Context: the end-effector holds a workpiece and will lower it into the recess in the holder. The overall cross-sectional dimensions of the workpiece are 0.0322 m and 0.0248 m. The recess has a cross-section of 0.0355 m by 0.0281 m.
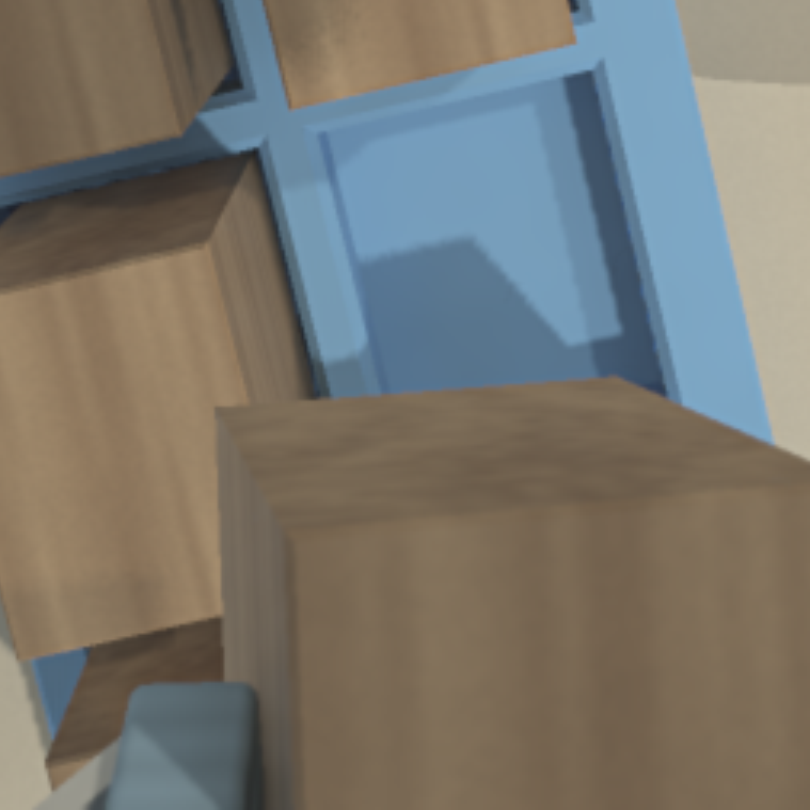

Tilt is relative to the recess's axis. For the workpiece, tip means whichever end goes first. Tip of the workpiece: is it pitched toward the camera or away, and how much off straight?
Away, 11°

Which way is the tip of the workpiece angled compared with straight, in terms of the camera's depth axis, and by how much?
Away from the camera, 11°

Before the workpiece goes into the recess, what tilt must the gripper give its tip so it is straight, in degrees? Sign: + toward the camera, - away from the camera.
+11°

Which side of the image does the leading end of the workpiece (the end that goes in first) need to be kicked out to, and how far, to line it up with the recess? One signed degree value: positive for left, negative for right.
-11°

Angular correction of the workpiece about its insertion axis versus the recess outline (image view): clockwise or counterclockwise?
counterclockwise

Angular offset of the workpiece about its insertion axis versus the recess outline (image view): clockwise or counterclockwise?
clockwise

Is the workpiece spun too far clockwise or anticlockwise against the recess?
clockwise

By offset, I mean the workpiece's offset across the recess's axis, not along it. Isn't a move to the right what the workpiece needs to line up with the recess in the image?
Yes

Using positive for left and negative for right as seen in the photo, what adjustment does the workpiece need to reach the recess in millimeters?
-5.3 mm

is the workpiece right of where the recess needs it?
no

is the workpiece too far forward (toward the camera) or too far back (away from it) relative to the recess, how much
too far back, 2.7 mm

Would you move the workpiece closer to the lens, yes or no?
Yes
